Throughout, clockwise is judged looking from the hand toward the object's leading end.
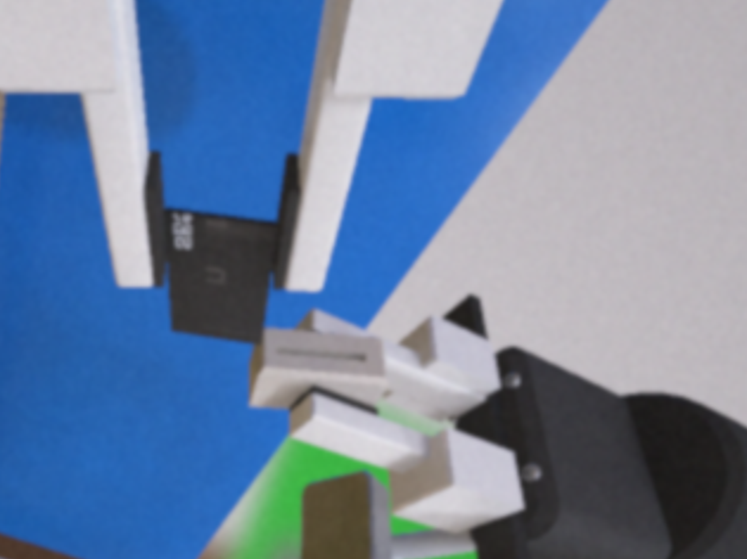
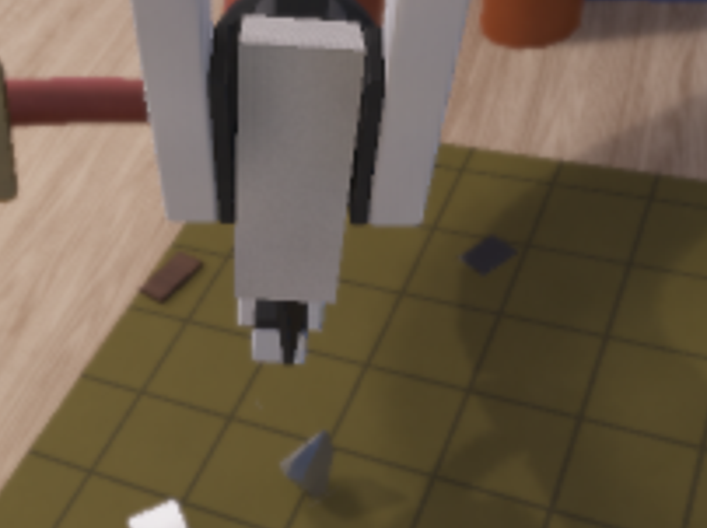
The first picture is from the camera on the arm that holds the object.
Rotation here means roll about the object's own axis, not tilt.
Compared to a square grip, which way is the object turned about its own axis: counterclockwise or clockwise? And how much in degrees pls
clockwise, 10 degrees

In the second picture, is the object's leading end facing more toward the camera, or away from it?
toward
